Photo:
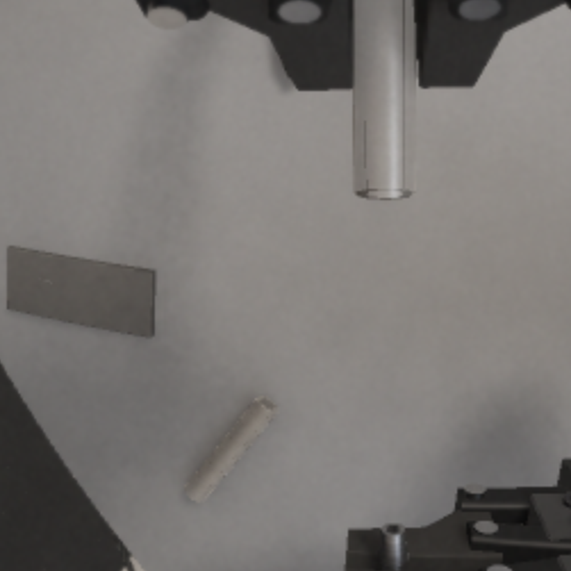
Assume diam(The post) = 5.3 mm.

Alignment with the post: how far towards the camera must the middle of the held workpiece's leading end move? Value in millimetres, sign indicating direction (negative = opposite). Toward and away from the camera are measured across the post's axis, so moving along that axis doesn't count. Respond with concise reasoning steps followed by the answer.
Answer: Leading end at x=384, y=193, post at x=393, y=529
Gap along the axis ≈ 59.9 mm
Pushed straight on, it lands at x=388, y=532
Its miss has a component of 3.7 px closer to the camera
Scale that way ≈ 3.1 px/mm
Offset = 3.7 / 3.1 = 1.2 mm
Answer: -1.2

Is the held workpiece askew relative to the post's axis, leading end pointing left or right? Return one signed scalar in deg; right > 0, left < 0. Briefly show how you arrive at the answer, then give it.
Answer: Leading end at x=384, y=193
20 mm back along its center line: x=384, y=60
If it were straight, that would be at x=382, y=61
The difference has a component of 1.8 px right
At about 6.68 px/mm, that's 1.8 / 6.68 = 0.3 mm
Its rear end leans asin(0.3 / 20) = 1° that way, so its leading end points left
Answer: -1

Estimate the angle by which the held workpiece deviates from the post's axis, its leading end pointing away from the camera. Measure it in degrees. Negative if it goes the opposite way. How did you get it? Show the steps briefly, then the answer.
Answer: If it were straight, the held workpiece would be seen about 85° from end-on
It's seen about 79° from end-on
Its rear end leans 85 - 79 = 6° closer to the camera, so its leading end points farther from the camera
Answer: 6

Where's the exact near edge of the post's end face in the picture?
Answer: x=393, y=535

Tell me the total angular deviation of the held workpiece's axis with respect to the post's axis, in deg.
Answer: 6 deg
